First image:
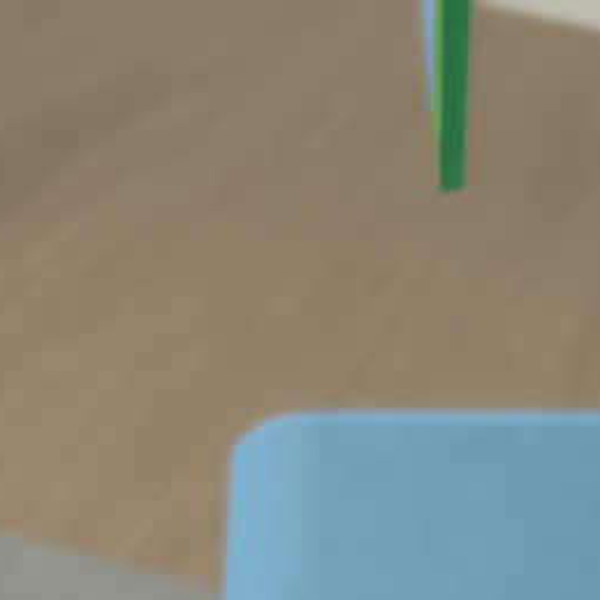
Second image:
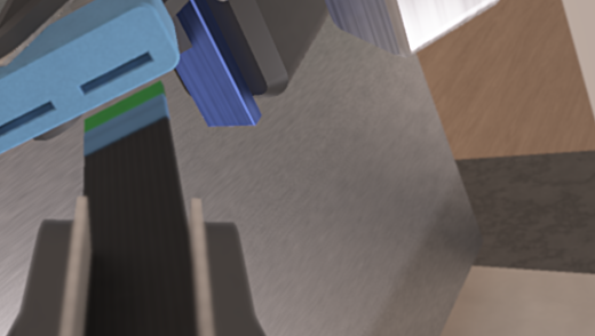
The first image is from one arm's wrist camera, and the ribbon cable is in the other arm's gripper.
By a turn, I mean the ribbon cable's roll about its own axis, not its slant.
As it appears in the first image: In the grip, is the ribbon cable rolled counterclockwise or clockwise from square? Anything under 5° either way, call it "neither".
clockwise
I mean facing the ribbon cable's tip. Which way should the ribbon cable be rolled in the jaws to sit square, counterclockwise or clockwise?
counterclockwise
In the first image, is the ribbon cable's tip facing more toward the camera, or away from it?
toward
